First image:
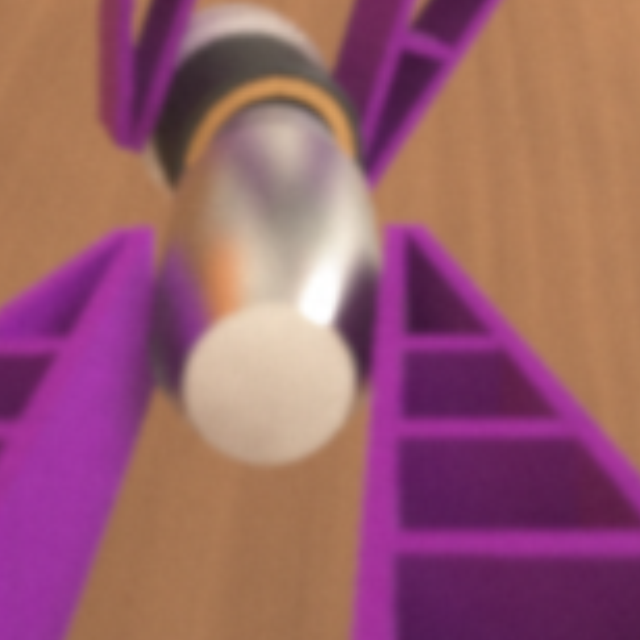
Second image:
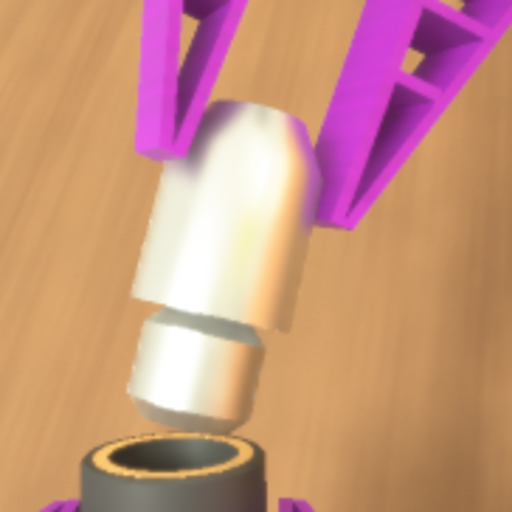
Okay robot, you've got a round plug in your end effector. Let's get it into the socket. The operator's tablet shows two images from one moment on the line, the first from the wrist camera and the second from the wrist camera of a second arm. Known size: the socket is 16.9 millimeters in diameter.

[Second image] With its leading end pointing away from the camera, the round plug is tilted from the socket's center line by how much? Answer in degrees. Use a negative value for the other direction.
-6.0
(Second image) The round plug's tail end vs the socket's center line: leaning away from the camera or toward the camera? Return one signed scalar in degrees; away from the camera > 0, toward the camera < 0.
6.0
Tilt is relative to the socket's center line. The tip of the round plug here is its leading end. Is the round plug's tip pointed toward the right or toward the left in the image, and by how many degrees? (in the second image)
Toward the left, 14.4°
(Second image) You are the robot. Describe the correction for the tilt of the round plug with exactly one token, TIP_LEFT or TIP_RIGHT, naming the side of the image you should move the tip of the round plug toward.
TIP_RIGHT
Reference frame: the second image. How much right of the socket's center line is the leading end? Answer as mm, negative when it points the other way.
1.3
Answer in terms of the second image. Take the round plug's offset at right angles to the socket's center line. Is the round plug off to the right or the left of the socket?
It's off to the right.
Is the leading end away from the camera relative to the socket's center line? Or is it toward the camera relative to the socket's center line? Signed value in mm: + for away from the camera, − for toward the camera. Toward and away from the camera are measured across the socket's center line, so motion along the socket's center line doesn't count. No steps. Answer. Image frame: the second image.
-1.3
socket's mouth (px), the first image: [271, 164]
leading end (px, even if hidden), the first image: [272, 164]
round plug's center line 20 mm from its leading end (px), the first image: [271, 252]
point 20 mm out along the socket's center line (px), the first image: [321, 237]
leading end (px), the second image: [184, 424]
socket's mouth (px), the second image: [174, 453]
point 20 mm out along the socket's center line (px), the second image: [173, 296]
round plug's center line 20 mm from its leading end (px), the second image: [220, 270]
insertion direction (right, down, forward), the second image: [0.02, 0.99, -0.10]
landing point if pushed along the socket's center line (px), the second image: [184, 455]
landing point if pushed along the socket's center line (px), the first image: [263, 152]
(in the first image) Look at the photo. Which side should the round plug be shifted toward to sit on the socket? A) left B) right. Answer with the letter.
B
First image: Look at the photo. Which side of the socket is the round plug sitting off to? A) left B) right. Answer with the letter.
A
